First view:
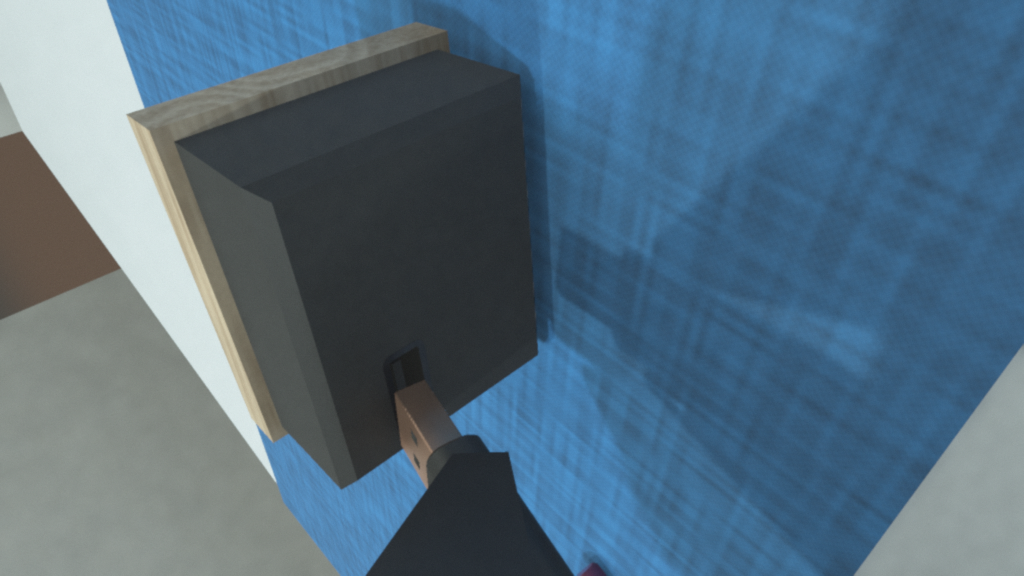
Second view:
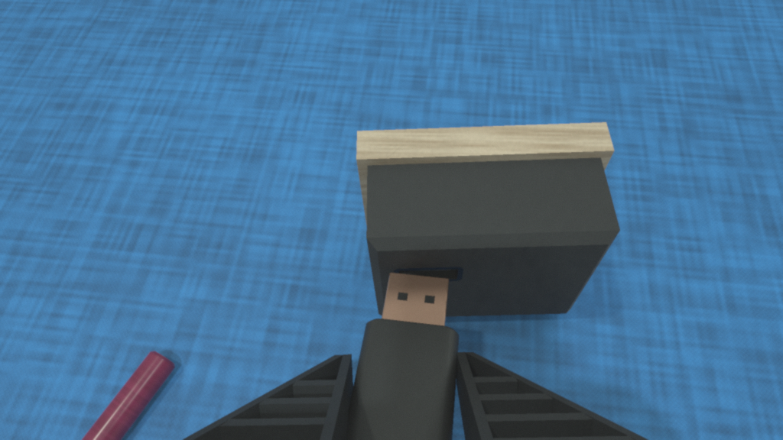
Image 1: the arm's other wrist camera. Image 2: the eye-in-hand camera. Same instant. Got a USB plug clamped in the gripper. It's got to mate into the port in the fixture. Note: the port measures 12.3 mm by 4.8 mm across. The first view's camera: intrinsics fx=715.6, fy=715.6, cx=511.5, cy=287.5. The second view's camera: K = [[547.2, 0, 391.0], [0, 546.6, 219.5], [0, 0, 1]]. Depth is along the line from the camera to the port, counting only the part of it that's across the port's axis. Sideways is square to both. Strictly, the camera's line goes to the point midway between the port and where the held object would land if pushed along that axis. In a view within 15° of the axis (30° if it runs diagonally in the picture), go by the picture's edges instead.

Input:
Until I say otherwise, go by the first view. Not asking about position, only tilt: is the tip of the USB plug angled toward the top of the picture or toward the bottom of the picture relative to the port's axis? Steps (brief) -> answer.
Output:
Tip at (412, 412)
10 mm back along its center line: (446, 467)
If it were straight, that would be at (458, 451)
The difference has a component of 19.8 px toward the bottom of the picture
At about 7.98 px/mm, that's 19.8 / 7.98 = 2.5 mm
Its back end leans asin(2.5 / 10) = 14° that way, so its tip points toward the top of the picture
Answer: up
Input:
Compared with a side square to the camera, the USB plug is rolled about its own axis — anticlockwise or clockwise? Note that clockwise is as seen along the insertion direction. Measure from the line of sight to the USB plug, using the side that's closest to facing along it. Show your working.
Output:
Across its tip, its midline runs from (397, 419) to (427, 406)
Square to the camera, that would run from (398, 421) to (426, 403)
So it's rolled about 15° clockwise
Answer: clockwise
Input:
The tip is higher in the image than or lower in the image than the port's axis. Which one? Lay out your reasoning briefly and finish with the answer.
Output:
Tip at (412, 412), port at (410, 387)
Gap along the axis ≈ 2.3 mm
Pushed straight in, it lands at (402, 404)
Its miss has a component of 18.5 px toward the bottom of the picture
Scale that way ≈ 7.34 px/mm
Offset = 18.5 / 7.34 = 2.5 mm
Answer: lower
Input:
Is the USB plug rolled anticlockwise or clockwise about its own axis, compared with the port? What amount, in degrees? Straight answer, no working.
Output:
clockwise, 1 degree
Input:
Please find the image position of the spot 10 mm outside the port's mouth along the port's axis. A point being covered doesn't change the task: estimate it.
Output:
(456, 423)
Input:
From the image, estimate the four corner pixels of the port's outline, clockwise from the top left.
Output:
(388, 362), (417, 345), (430, 408), (403, 426)
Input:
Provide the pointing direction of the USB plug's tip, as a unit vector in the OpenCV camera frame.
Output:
[-0.52, -0.59, 0.62]
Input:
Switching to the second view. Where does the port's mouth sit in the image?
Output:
(428, 274)
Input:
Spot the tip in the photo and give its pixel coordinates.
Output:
(419, 281)
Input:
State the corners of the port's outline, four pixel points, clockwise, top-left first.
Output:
(398, 270), (458, 268), (457, 278), (399, 280)
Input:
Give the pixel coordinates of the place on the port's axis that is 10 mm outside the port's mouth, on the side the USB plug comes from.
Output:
(430, 320)
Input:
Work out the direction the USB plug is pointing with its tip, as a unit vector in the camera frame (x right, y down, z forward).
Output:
[0.14, -0.72, 0.67]
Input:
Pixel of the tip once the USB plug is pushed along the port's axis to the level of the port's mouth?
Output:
(418, 271)
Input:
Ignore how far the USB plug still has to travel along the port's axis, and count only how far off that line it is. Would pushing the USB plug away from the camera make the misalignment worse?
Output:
No
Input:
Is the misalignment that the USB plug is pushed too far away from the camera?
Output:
No
